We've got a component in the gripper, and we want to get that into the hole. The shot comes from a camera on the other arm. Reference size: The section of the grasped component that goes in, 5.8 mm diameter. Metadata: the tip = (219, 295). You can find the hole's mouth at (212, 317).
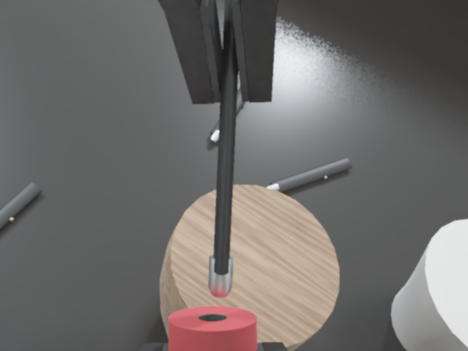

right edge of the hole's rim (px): (226, 317)
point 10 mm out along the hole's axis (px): (212, 274)
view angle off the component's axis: 73 degrees
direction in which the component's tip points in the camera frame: [-0.04, 1.00, 0.06]
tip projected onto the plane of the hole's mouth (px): (219, 317)
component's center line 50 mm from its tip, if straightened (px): (218, 81)
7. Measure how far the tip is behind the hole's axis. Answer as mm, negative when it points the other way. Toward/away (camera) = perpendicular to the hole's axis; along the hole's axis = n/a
0
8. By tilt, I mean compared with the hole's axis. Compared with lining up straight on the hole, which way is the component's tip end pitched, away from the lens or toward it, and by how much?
Away from the lens, 3°
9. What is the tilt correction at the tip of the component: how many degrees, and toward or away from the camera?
3° toward the camera
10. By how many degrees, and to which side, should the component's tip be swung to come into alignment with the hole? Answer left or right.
3 degrees, right
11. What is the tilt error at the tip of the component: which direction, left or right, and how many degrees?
Left, 3°
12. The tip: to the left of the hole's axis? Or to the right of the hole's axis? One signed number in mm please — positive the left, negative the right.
-2
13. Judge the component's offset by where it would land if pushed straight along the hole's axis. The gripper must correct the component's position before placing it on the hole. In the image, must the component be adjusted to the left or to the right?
To the left
